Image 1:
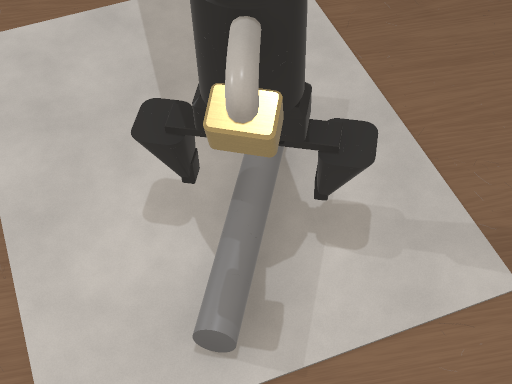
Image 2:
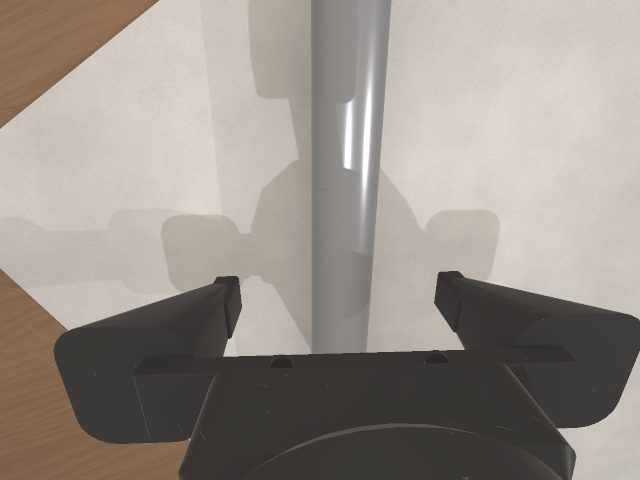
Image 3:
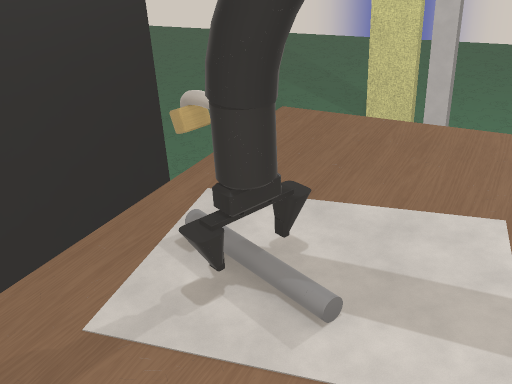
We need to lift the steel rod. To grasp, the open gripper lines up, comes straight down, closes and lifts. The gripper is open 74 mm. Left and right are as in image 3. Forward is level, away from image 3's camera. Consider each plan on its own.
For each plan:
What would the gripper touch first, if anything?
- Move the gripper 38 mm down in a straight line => The table
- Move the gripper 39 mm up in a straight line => Nothing
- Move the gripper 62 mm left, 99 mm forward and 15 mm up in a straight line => Nothing
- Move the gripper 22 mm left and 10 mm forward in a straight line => Nothing
